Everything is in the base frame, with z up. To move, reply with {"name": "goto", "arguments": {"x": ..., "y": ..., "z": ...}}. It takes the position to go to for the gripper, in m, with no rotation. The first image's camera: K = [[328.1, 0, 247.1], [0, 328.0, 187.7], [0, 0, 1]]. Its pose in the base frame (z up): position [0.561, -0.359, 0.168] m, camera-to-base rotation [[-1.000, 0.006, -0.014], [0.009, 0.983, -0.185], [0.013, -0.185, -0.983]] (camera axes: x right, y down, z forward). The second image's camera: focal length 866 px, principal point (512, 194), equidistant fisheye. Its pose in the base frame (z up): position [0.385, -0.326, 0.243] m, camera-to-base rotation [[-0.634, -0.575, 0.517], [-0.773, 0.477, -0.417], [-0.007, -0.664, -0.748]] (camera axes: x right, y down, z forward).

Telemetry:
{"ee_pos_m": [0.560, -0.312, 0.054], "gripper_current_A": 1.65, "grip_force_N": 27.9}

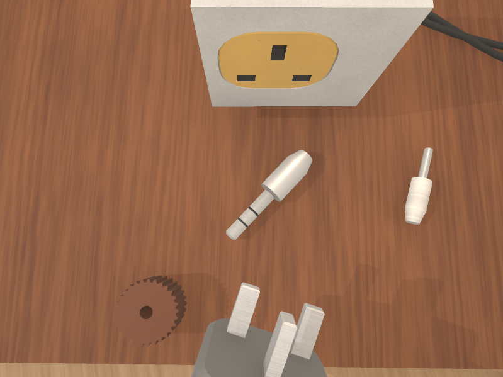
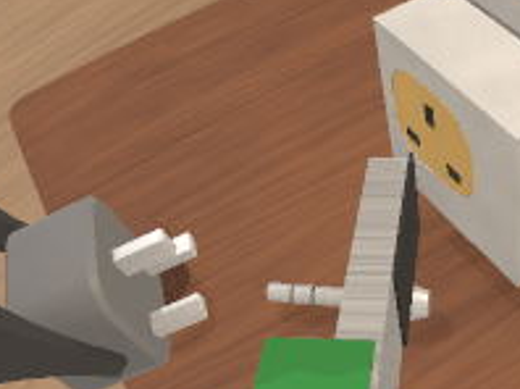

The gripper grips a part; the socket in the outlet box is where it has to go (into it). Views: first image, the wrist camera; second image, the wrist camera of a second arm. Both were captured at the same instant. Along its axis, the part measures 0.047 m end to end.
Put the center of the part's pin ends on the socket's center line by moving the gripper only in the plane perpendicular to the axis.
{"name": "goto", "arguments": {"x": 0.560, "y": -0.312, "z": 0.047}}
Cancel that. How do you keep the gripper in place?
{"name": "goto", "arguments": {"x": 0.560, "y": -0.312, "z": 0.054}}
